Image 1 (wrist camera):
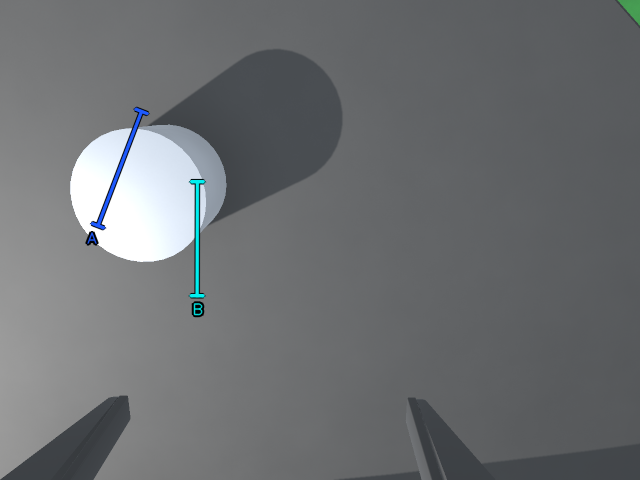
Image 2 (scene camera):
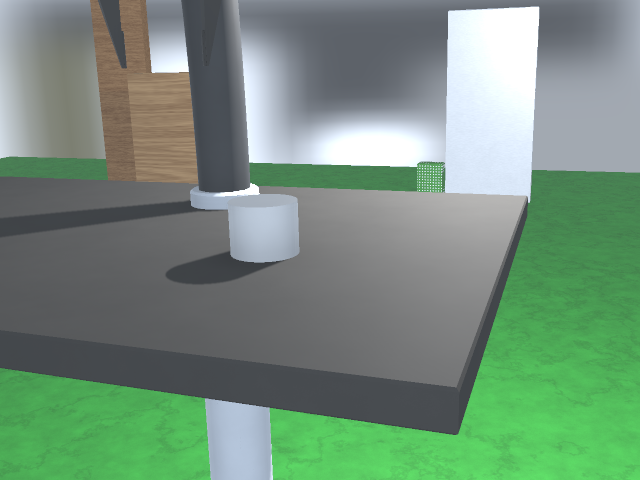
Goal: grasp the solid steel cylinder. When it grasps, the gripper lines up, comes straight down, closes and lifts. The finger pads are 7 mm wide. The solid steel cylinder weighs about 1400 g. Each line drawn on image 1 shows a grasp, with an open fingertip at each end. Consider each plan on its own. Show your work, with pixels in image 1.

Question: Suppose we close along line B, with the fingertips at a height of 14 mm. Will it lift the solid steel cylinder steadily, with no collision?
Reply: Open fingertips: (197, 295) and (197, 181)
Way in: a finger hits the solid steel cylinder at (171, 189).
Answer: No.

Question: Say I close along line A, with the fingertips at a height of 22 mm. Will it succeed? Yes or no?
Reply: Open fingertips: (97, 225) and (141, 111)
Way in: clear.
The fingers overlap it by 30 mm from their tips.
They meet a corner or a slope.
That's too steep for friction to hold.
Answer: No
